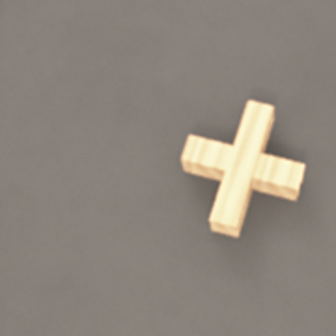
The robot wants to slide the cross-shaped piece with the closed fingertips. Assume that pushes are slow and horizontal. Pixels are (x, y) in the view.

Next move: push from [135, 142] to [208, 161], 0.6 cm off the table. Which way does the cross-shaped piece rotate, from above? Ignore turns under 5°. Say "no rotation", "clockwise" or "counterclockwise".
no rotation
